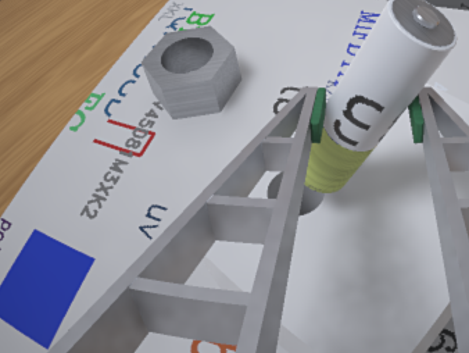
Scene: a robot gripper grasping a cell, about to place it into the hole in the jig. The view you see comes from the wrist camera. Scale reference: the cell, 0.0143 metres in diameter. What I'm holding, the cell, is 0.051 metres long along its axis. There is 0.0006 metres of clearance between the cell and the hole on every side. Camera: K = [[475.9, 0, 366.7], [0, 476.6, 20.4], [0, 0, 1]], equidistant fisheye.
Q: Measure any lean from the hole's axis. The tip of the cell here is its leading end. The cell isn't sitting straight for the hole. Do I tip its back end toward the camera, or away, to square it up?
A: Away
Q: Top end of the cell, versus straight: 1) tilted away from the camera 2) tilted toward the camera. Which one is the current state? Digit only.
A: 2
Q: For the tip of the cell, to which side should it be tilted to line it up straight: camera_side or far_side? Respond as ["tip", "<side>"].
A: ["tip", "camera_side"]
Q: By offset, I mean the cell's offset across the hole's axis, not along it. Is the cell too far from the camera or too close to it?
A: Too close to the camera, by 1.9 mm.
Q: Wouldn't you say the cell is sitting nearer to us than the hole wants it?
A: Yes
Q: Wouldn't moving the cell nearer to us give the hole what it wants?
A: No
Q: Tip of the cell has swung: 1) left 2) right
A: 1
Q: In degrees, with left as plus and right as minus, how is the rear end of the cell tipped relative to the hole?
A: -25°
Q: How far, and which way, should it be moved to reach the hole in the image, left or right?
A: 7.1 mm left
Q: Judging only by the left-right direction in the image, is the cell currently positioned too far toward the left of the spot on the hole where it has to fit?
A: No
